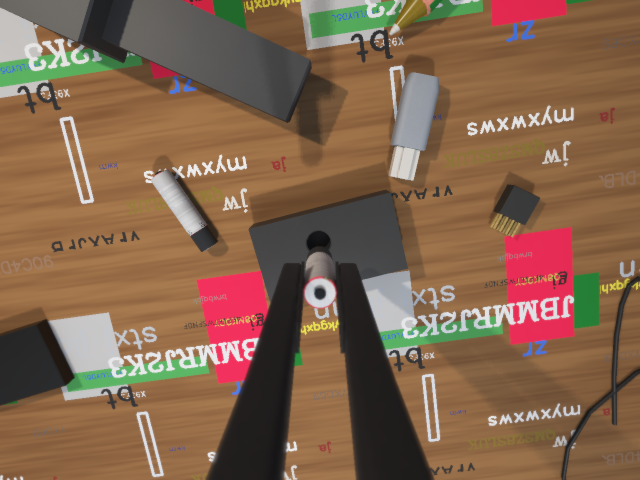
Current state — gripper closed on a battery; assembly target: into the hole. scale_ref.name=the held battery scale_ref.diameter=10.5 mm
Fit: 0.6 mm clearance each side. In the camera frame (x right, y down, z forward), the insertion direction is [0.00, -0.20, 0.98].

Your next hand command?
It's lined up and straight, so guide it straight in.
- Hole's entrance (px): (318, 242)
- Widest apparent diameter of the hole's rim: 24 px
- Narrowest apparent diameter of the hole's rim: 23 px
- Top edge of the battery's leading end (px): (319, 246)
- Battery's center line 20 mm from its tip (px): (319, 271)
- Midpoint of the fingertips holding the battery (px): (319, 273)
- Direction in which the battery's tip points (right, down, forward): [-0.01, -0.20, 0.98]
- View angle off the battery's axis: 14°
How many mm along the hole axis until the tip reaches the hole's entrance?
Unclear from nearly end-on: probably 29 to 50 mm. A side view would settle it.
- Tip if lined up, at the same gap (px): (318, 258)
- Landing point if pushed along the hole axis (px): (319, 242)
